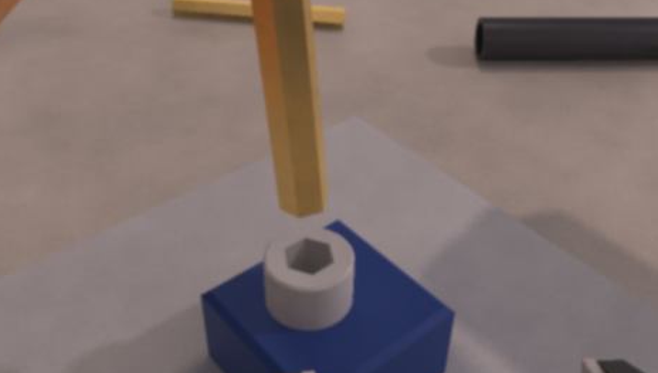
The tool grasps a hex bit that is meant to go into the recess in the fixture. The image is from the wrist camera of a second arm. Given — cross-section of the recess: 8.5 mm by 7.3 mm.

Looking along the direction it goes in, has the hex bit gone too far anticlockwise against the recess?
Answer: No

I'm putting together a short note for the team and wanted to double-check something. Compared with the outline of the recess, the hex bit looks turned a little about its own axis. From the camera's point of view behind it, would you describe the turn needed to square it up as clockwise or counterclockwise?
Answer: Counterclockwise

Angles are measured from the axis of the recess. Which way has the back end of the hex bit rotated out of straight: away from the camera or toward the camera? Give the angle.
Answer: Away from the camera, 3.1°

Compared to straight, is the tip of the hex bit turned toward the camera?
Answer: Yes

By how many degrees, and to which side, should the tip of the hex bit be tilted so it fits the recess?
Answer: 4.7° to the left
